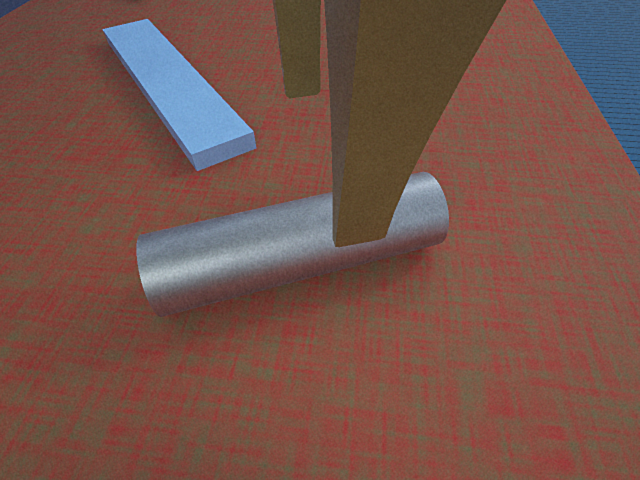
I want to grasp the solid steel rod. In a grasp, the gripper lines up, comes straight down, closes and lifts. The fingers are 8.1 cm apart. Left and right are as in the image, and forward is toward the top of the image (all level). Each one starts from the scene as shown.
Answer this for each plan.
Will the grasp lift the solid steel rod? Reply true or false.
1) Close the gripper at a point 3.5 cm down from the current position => false
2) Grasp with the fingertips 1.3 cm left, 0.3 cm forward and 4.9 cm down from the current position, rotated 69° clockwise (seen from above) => false
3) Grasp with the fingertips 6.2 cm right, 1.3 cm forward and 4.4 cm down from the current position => false
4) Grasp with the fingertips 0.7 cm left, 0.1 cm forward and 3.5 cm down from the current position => false
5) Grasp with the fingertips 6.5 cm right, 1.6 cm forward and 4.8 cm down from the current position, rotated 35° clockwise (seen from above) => false
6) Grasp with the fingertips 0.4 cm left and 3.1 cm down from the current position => false
